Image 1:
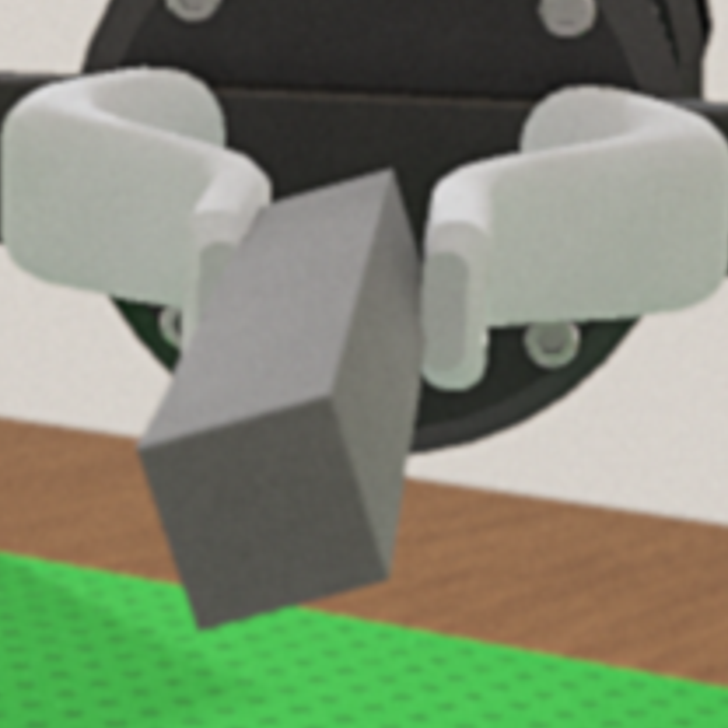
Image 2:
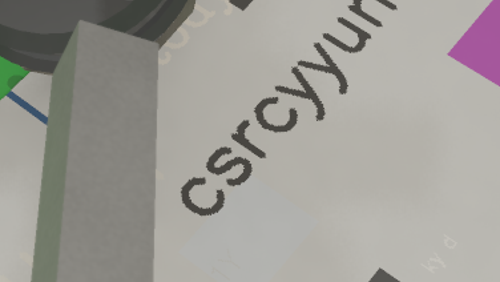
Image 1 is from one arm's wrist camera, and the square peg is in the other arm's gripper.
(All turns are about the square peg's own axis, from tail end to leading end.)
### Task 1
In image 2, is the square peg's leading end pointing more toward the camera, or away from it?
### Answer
Away

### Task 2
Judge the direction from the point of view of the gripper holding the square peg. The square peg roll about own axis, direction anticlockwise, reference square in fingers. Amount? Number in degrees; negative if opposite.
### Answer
-18.8

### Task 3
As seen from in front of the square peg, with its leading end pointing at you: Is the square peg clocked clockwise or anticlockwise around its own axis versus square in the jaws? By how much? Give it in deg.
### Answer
Anticlockwise, 18.8°

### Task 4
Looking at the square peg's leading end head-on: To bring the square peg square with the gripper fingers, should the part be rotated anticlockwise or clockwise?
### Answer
Clockwise
